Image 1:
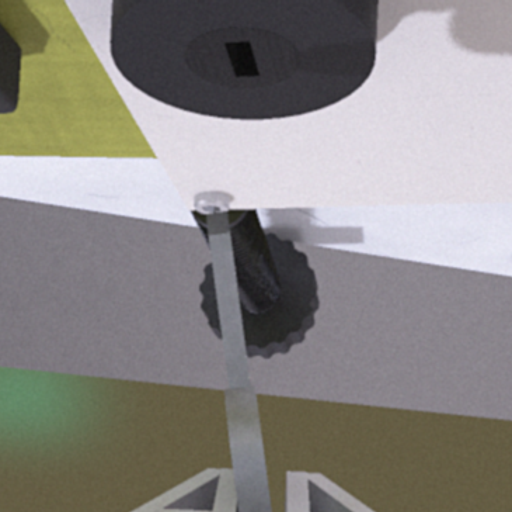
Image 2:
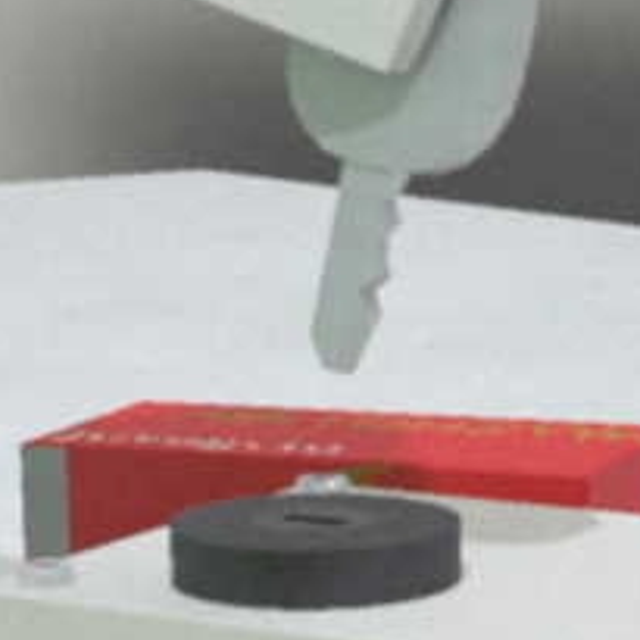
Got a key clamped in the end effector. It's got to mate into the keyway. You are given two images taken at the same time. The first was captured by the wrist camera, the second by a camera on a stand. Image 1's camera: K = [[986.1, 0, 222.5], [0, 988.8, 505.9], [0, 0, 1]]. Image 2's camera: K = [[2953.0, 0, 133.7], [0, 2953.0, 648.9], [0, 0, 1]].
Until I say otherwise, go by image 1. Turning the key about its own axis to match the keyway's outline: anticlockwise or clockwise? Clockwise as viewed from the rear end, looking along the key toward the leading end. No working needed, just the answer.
Anticlockwise
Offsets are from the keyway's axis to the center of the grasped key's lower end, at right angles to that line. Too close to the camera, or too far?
Too far.
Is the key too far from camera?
Yes
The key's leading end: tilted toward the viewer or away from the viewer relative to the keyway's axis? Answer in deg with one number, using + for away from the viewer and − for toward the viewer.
-7.3
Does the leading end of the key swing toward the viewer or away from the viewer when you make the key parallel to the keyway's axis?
Away
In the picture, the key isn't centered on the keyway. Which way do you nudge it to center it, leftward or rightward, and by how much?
Rightward, 2.1 mm
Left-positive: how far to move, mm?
-2.1 mm
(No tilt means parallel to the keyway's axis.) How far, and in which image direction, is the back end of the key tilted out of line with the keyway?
10.5° to the right
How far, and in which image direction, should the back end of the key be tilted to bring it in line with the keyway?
10.5° to the left
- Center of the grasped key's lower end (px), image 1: (216, 214)
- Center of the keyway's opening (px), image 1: (242, 59)
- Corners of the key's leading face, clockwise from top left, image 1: (206, 213), (227, 210), (227, 214), (207, 217)
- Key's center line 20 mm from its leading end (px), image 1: (240, 386)
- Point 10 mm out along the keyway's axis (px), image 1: (238, 146)
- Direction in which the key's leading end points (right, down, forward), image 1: [-0.14, -0.99, -0.06]
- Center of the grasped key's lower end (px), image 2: (337, 372)
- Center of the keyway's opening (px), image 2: (314, 520)
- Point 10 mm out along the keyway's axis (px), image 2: (313, 422)
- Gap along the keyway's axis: 15.8 mm
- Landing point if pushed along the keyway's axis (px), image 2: (339, 530)
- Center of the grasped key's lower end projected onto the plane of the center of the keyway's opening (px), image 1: (223, 82)
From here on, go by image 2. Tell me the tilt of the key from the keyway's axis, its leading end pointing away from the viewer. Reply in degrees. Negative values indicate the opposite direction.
-2.7
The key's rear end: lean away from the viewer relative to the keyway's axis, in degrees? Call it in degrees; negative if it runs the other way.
2.7
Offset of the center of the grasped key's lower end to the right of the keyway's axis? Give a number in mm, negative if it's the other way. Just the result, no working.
2.5
